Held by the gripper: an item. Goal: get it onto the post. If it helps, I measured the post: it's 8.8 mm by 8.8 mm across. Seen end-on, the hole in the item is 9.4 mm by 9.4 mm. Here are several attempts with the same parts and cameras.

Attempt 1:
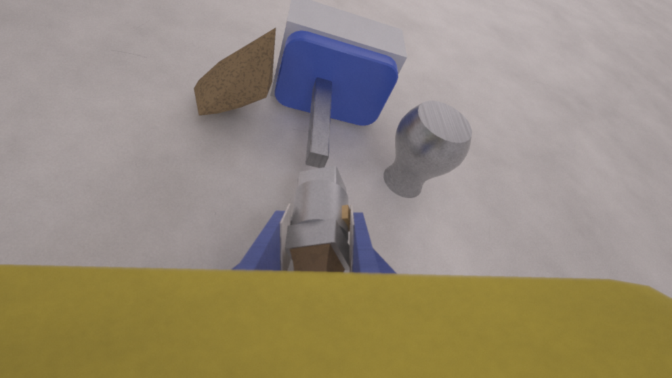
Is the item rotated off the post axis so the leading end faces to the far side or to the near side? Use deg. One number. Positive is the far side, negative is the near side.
0.0

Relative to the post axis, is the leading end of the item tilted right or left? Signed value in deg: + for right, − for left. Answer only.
0.0

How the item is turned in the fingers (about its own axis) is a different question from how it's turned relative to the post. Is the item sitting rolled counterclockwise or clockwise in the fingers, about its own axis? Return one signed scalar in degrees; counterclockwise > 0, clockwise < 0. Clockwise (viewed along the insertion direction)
16.9
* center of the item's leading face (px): [322, 181]

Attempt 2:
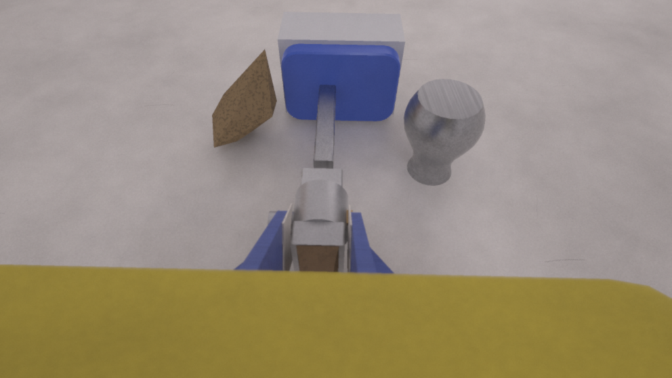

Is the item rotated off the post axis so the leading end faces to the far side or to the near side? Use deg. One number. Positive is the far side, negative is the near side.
0.0

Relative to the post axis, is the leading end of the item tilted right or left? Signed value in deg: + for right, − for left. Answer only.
0.0

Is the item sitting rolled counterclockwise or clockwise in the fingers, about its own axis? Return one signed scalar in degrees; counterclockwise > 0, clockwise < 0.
0.0
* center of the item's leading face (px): [322, 181]

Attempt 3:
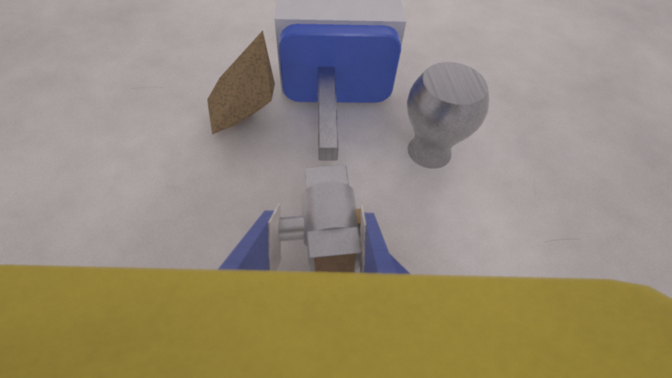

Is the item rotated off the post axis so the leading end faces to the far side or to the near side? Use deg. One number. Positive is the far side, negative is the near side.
-6.9

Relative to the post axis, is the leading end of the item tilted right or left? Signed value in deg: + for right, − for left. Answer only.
-4.5

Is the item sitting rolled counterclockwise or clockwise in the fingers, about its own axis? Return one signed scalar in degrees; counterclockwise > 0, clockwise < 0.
-0.7
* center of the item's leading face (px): [325, 176]
